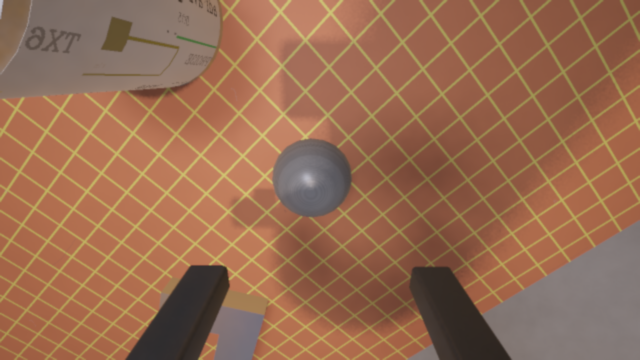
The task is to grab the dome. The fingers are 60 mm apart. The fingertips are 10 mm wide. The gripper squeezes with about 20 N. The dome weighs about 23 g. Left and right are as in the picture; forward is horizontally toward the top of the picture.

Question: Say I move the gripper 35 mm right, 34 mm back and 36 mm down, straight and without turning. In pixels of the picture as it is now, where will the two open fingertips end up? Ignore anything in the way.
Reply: (329, 280) and (448, 280)

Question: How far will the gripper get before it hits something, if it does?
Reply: All the way
